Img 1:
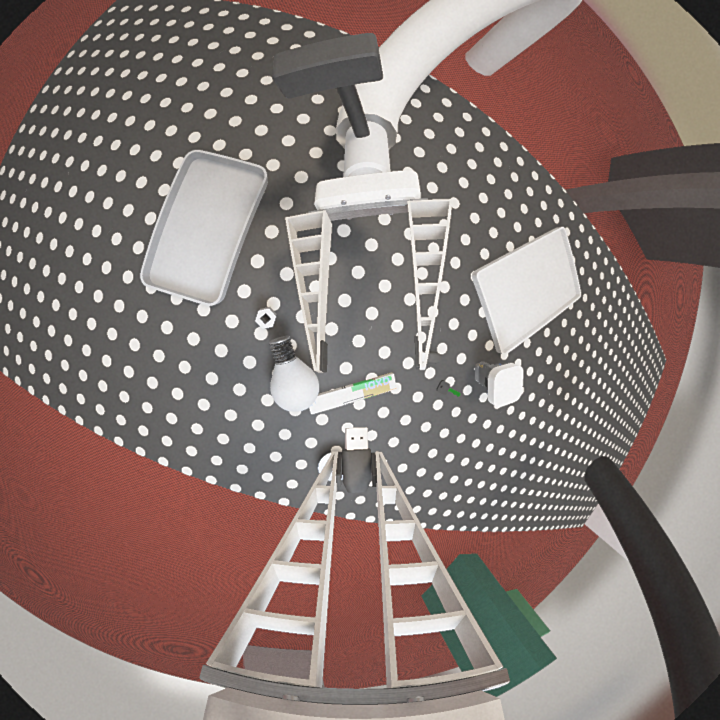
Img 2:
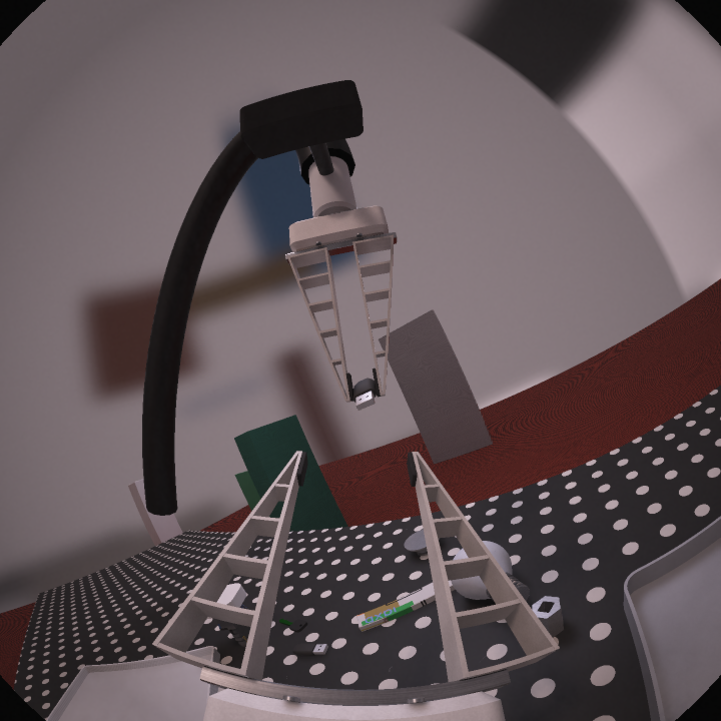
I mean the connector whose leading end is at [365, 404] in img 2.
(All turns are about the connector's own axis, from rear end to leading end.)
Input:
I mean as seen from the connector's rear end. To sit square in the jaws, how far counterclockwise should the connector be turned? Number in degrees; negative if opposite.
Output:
15
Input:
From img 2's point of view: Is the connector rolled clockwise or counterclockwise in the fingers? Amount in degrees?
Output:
counterclockwise, 15°
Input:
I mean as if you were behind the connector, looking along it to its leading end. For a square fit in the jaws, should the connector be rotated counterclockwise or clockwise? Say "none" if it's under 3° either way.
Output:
counterclockwise
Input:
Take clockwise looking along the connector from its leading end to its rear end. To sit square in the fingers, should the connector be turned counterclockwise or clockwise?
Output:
clockwise
